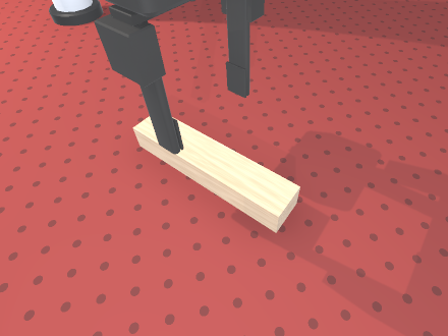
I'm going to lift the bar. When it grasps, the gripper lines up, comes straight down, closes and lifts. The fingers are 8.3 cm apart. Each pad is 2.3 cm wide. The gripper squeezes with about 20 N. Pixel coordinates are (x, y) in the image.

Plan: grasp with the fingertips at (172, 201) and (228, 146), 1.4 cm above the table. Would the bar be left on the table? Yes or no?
No
